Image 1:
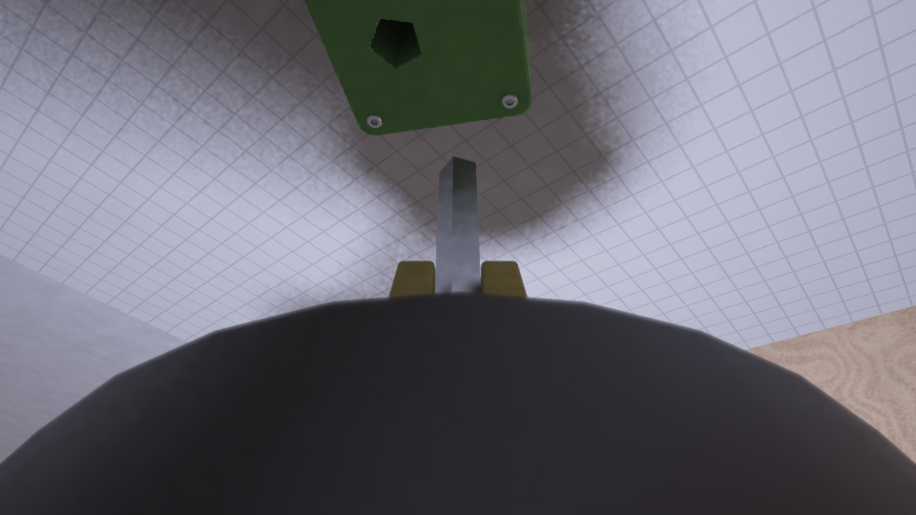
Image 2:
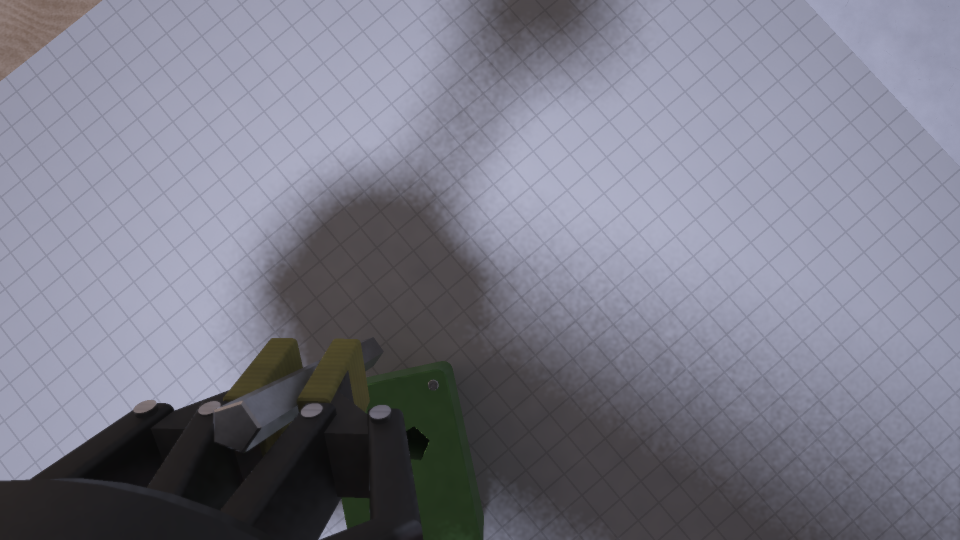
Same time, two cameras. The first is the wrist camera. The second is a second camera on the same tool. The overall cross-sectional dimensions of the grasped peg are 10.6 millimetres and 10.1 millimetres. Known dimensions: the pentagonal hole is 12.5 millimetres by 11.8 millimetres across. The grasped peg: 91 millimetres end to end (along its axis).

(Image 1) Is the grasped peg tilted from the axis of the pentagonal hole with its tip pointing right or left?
left
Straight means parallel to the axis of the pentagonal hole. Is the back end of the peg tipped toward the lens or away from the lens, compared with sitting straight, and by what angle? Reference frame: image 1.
Toward the lens, 6°
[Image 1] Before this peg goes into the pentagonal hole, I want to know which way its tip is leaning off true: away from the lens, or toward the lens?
Away from the lens
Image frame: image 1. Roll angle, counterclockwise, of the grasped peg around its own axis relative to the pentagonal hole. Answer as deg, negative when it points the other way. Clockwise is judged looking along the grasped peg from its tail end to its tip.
-12
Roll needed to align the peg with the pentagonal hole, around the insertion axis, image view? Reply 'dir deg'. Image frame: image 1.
ccw 12
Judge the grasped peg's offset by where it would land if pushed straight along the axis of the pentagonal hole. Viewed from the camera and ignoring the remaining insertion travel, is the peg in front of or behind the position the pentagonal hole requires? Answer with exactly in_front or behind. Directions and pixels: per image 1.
behind
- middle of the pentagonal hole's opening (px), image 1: (395, 43)
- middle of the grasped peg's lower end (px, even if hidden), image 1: (459, 171)
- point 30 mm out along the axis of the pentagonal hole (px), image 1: (372, 117)
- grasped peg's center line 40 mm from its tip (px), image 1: (459, 275)
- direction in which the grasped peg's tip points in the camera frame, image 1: [0.00, -0.71, 0.71]
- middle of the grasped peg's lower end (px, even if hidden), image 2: (369, 351)
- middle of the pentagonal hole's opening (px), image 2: (412, 444)
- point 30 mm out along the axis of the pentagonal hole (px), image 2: (398, 468)
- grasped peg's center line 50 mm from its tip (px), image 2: (315, 381)
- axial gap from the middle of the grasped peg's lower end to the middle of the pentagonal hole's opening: 4.6 mm
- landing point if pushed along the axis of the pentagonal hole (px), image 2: (372, 350)
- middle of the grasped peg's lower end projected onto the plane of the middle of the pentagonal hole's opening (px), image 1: (460, 160)
